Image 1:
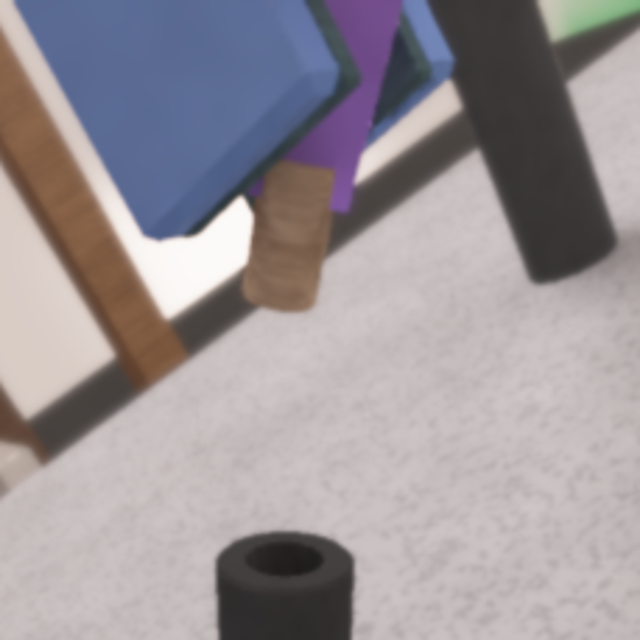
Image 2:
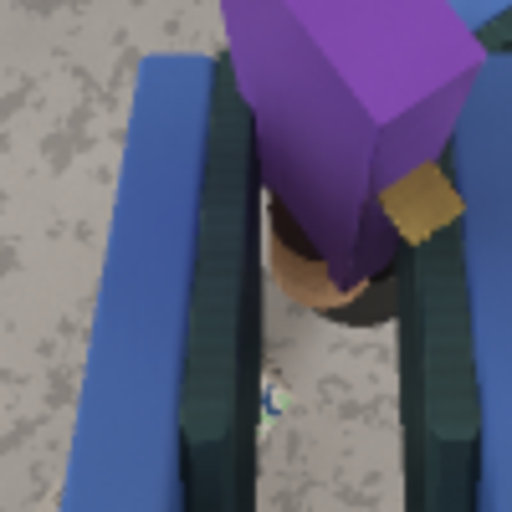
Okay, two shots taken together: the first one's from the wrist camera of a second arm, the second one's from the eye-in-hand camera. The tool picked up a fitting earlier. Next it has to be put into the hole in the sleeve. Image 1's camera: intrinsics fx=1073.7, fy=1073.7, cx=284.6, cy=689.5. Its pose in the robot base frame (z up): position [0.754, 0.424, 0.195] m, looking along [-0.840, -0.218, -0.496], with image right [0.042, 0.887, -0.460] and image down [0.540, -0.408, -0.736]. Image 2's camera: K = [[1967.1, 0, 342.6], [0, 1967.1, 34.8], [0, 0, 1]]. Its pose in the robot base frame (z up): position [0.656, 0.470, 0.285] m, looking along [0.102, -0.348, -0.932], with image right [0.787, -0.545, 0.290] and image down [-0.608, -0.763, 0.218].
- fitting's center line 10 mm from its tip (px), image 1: [299, 173]
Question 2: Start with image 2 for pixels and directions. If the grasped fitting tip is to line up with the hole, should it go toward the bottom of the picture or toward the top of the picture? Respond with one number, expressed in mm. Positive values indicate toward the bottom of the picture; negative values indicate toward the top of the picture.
-2.9
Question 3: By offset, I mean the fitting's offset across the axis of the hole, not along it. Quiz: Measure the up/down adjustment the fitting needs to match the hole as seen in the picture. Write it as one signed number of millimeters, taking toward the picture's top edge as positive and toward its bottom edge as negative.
+2.9 mm
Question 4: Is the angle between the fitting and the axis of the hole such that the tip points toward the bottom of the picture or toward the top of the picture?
down
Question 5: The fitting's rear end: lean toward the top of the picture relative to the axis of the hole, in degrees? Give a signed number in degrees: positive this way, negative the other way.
12.5
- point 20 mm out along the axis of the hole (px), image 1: [284, 338]
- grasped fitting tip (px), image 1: [278, 298]
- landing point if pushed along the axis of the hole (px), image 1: [279, 538]
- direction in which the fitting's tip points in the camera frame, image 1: [-0.17, 0.75, 0.65]
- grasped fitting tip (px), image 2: [321, 258]
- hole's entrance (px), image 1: [284, 558]
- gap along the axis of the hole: 22.3 mm
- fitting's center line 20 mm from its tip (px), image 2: [326, 158]
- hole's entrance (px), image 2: [366, 232]
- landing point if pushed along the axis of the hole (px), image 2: [323, 272]
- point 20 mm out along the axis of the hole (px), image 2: [372, 214]
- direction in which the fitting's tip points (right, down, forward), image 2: [-0.02, 0.37, 0.93]
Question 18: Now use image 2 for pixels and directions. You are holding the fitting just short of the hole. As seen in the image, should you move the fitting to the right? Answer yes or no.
Yes
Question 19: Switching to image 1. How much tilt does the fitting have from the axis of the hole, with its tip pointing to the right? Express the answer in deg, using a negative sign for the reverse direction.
-9.5
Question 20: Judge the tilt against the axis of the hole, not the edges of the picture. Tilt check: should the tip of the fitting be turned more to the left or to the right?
right
